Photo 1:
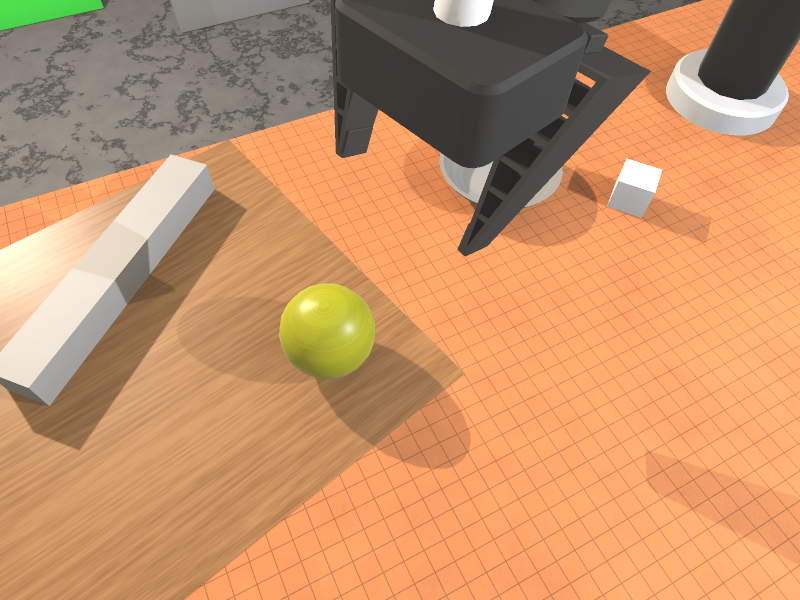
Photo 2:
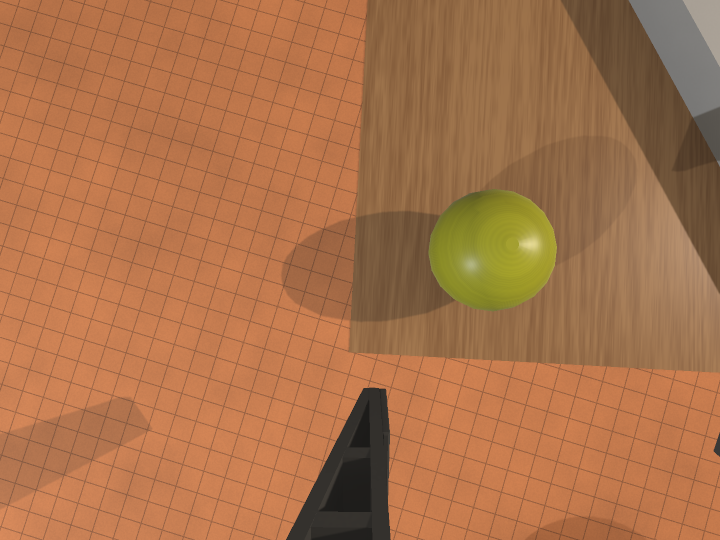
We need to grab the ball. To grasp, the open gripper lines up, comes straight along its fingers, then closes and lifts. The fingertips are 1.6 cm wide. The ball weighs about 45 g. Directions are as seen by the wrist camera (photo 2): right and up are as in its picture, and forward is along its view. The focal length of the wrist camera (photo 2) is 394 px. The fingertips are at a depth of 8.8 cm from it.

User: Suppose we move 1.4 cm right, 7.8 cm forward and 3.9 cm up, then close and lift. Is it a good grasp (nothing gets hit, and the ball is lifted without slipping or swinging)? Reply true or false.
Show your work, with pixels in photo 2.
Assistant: Open fingertips: (405, 257) and (583, 258)
Their height above the table: 3.2 cm
Way in: clear.
The fingers overlap it by 2.0 cm from their tips.
Width at the pads: 4.9 cm
Once gripped, the pads press on it about 10° from head-on.
Weight: about 45 g
Center of mass: (489, 250)
The pads can hold that.
Answer: true
